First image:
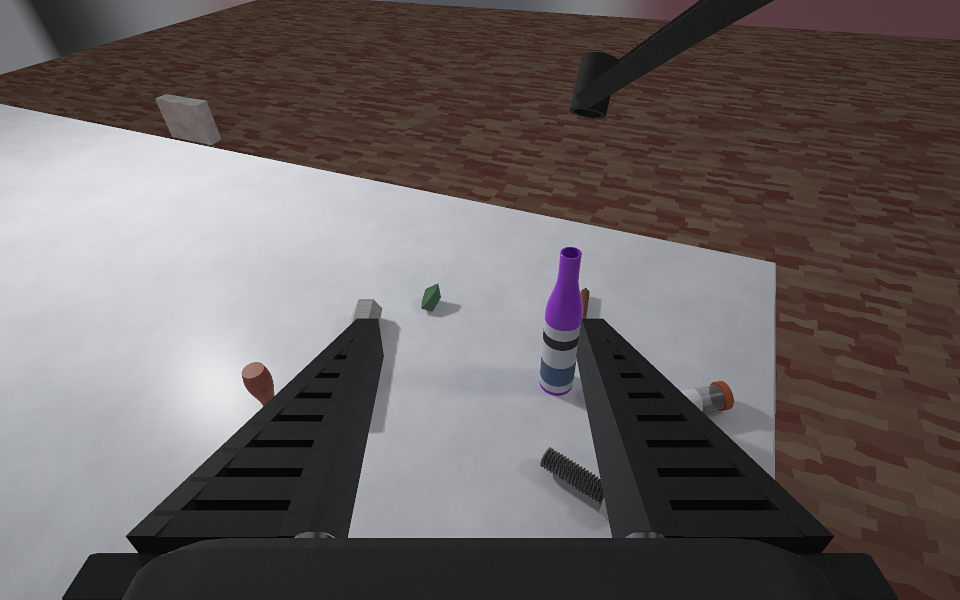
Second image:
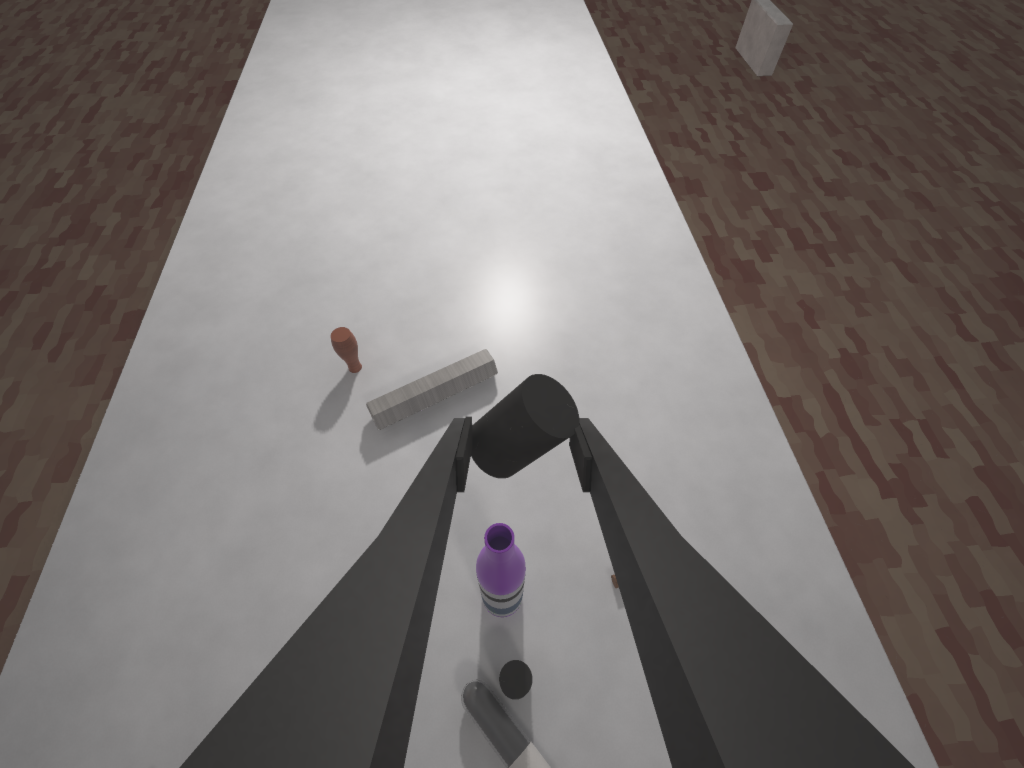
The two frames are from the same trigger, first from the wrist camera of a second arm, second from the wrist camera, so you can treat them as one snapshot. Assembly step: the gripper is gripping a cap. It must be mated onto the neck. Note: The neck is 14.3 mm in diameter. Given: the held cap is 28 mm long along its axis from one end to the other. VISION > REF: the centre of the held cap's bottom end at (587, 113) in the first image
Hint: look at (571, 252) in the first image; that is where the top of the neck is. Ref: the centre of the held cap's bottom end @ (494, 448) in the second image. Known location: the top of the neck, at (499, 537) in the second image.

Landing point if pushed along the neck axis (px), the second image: (499, 538)
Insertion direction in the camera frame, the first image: [0.03, 0.75, 0.66]
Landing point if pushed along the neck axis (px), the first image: (571, 252)
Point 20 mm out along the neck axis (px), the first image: (573, 227)
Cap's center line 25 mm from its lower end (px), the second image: (543, 410)
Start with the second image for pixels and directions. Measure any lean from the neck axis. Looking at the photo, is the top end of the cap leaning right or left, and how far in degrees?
Right, 34.9°
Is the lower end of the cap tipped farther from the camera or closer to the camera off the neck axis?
Closer
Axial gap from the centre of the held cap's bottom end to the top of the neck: 93.8 mm
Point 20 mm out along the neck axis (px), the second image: (498, 524)
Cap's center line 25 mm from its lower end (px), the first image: (598, 65)
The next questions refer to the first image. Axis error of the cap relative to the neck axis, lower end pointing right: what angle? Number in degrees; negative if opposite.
-6.9
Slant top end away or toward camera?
toward
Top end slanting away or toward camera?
away
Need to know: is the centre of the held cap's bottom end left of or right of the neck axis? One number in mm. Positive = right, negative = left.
0.1
